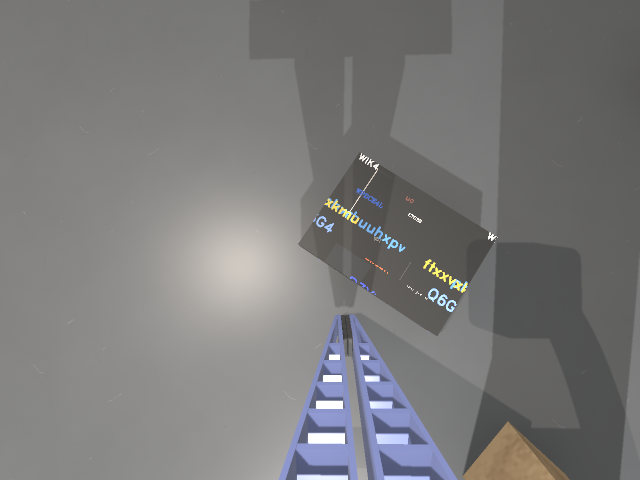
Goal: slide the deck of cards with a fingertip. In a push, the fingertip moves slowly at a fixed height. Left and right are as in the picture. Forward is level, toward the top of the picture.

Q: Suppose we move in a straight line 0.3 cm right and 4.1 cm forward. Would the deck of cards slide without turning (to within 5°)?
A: No

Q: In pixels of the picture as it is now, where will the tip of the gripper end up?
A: [349, 253]

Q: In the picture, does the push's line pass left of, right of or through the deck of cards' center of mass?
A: Left of it
